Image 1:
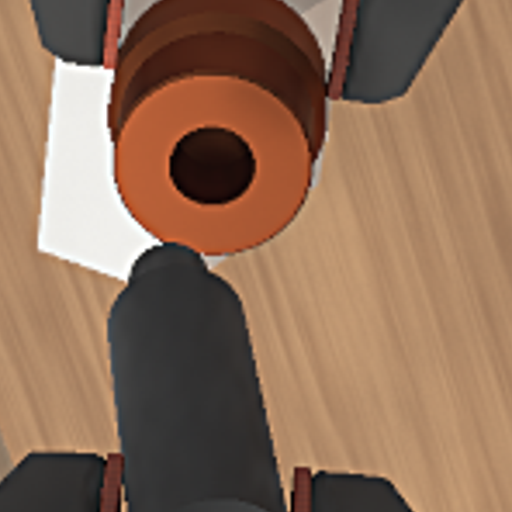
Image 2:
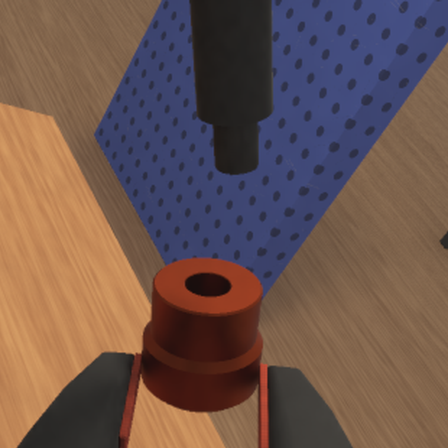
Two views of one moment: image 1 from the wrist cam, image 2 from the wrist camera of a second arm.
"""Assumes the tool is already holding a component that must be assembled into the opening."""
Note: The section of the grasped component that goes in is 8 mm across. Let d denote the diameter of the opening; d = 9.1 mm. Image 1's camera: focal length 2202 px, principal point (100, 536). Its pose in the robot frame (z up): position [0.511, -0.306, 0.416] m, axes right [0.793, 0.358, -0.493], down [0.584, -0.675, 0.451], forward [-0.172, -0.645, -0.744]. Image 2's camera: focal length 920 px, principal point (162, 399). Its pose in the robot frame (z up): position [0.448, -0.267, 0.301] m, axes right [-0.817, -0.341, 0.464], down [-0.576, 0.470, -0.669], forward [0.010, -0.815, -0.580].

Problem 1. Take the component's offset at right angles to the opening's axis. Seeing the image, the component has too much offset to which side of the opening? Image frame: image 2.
The right
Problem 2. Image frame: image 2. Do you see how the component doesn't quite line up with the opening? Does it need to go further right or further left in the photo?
It needs to go further left.
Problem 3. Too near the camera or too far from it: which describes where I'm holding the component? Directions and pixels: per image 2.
Too far from it.
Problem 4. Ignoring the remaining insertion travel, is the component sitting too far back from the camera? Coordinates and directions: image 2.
Yes.
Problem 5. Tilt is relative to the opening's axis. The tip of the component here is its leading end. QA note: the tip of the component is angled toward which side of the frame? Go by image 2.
Right
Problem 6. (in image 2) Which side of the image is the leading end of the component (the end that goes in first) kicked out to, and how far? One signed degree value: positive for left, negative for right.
-8°
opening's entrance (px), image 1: (212, 166)
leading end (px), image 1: (168, 276)
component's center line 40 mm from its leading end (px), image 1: (204, 502)
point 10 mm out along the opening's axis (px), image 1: (208, 208)
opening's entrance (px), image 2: (207, 284)
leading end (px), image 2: (236, 165)
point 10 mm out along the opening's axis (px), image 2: (212, 238)
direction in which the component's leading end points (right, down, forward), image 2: [0.09, 0.78, 0.61]
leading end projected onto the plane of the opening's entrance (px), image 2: (224, 283)
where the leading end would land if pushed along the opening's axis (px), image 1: (181, 169)
